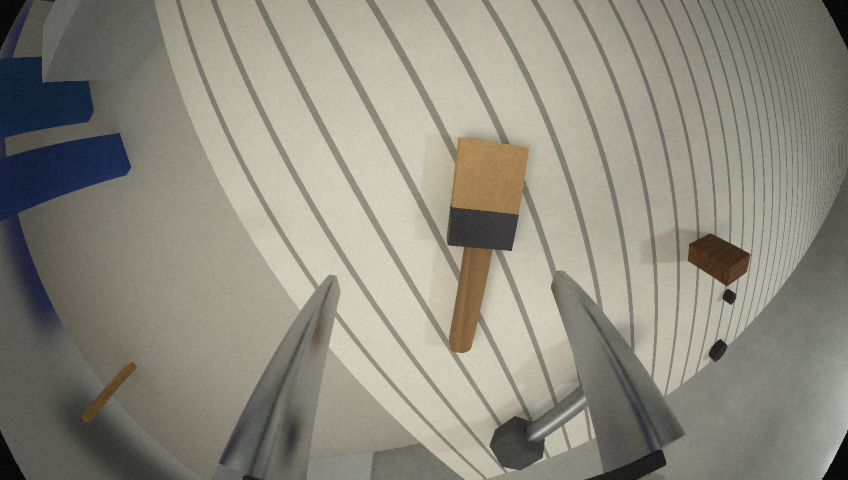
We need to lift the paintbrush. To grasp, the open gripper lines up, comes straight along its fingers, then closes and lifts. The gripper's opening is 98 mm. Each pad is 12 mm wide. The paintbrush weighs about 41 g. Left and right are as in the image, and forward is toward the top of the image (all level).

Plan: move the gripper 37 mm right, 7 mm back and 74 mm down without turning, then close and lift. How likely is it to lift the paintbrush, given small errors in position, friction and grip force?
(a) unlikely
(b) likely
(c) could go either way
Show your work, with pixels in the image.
Open fingertips: (422, 241) and (557, 239)
Their height above the table: 8 mm
Way in: clear.
The fingers overlap it by 6 mm from their tips.
Width at the pads: 46 mm
Once gripped, the pads press on it head-on.
Weight: about 41 g
Center of mass: (479, 239)
The pads can hold that.
Answer: b
